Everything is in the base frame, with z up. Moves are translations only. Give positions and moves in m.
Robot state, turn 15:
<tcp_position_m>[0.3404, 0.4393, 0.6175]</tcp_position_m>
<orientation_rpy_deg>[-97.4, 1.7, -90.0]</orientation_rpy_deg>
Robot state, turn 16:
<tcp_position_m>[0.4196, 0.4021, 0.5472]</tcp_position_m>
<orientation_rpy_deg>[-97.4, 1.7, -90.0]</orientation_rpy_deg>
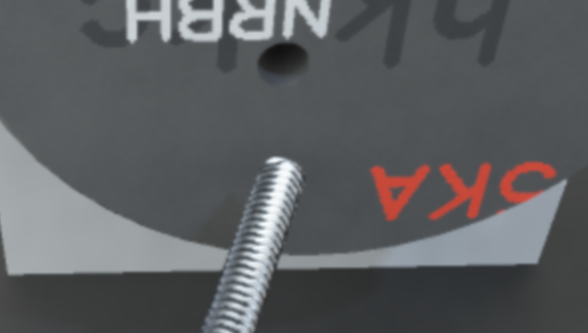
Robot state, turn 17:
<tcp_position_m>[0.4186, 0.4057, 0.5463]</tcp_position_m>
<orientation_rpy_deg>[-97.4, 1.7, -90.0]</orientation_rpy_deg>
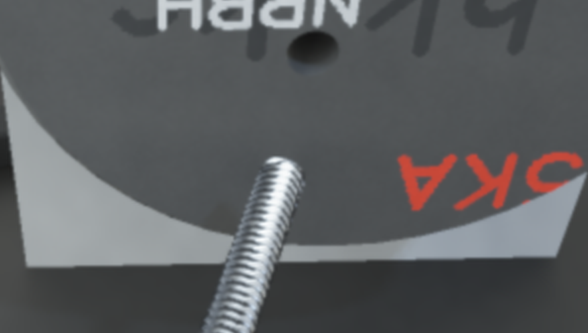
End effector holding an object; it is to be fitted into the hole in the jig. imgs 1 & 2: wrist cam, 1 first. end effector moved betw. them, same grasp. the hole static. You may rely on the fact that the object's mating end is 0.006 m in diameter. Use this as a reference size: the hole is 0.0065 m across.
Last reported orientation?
[-97.4, 1.7, -90.0]

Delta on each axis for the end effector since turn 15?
[0.0782, -0.0336, -0.0712]
